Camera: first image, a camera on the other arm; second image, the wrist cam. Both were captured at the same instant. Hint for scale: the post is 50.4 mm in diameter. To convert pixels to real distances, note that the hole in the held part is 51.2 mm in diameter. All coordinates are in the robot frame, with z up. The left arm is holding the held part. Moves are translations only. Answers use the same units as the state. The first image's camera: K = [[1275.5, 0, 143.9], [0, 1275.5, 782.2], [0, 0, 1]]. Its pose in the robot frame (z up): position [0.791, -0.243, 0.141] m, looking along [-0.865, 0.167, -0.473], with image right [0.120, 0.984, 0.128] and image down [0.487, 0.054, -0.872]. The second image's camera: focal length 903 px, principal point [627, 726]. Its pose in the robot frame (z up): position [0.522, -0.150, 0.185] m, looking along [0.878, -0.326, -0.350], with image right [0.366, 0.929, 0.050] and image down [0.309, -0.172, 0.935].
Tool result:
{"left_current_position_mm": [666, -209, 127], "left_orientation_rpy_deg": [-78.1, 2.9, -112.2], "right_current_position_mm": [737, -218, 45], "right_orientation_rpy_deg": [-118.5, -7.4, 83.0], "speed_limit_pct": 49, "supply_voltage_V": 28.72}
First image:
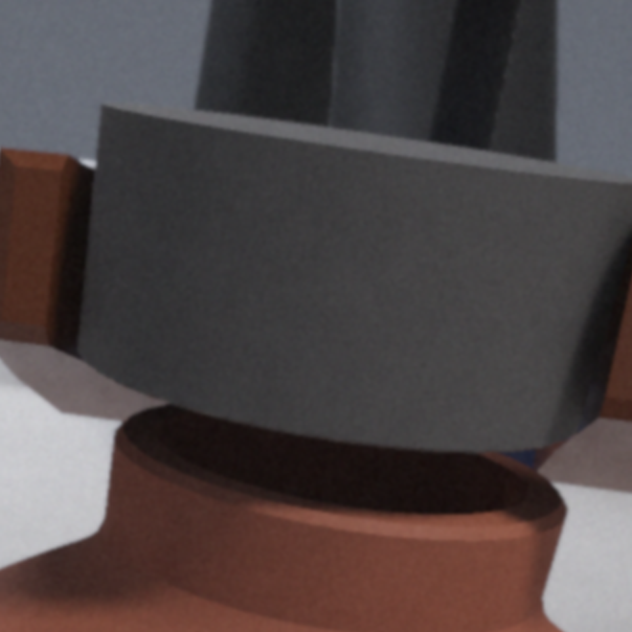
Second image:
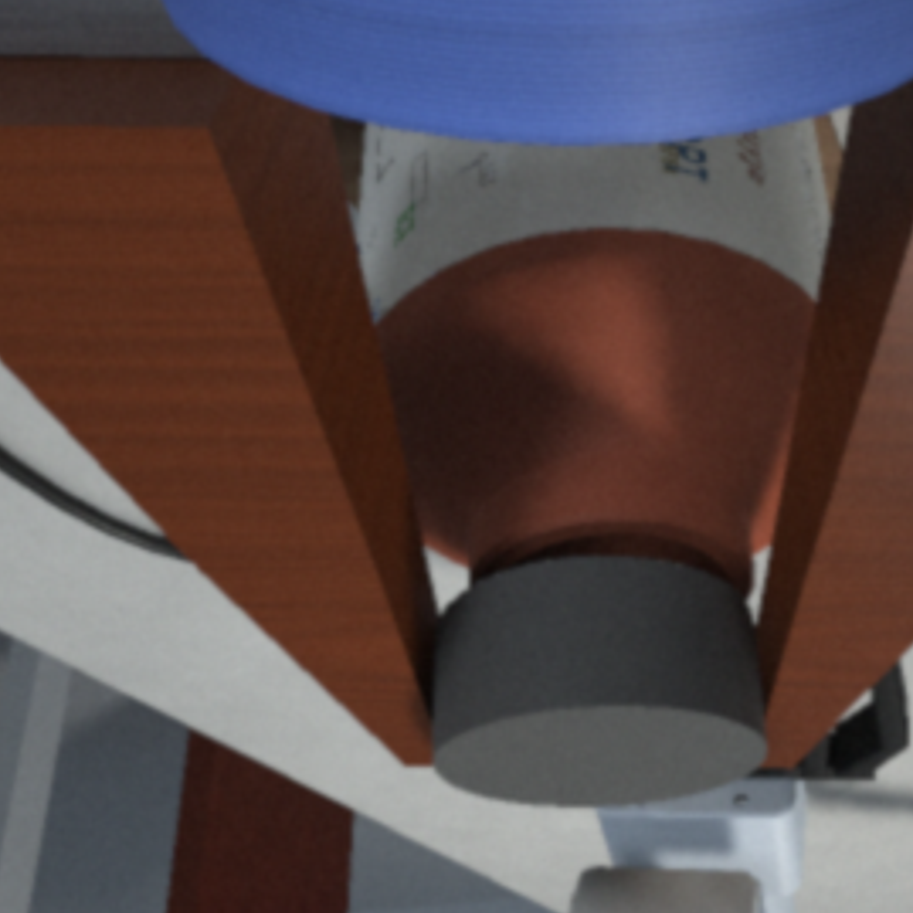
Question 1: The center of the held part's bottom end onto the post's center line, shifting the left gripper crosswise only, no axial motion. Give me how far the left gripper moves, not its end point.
[2, 3, 0]
